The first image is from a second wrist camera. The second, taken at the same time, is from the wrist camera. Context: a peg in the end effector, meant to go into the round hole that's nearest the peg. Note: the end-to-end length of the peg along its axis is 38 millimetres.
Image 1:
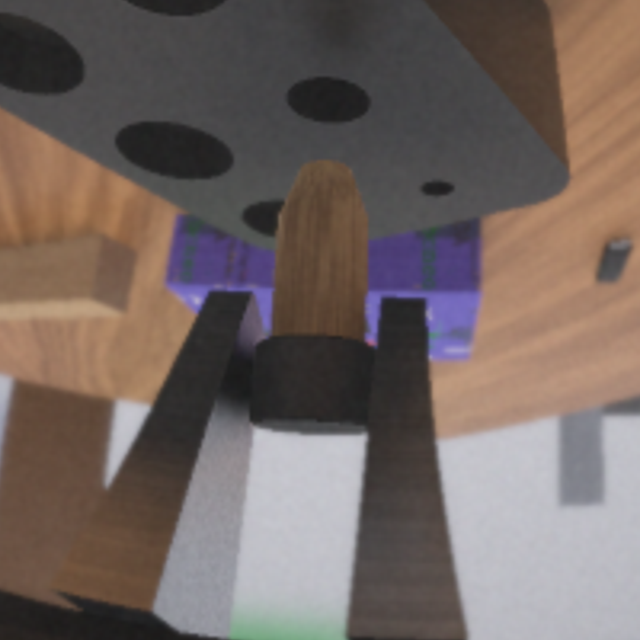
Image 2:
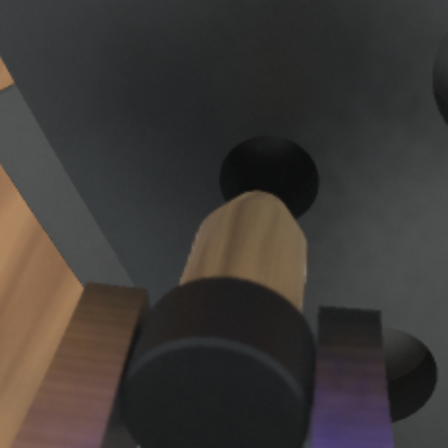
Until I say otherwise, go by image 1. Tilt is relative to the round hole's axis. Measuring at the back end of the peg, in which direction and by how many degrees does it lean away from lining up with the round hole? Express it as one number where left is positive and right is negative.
-2°
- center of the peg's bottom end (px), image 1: (326, 172)
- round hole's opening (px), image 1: (328, 101)
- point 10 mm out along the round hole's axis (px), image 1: (323, 157)
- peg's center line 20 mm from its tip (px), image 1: (319, 302)
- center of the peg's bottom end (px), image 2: (258, 220)
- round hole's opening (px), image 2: (269, 181)
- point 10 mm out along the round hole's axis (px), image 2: (263, 216)
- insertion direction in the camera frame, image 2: [0.06, -0.31, 0.95]
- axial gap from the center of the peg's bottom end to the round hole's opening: 12.2 mm
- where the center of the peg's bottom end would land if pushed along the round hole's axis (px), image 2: (265, 177)
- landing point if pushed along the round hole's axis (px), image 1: (331, 103)
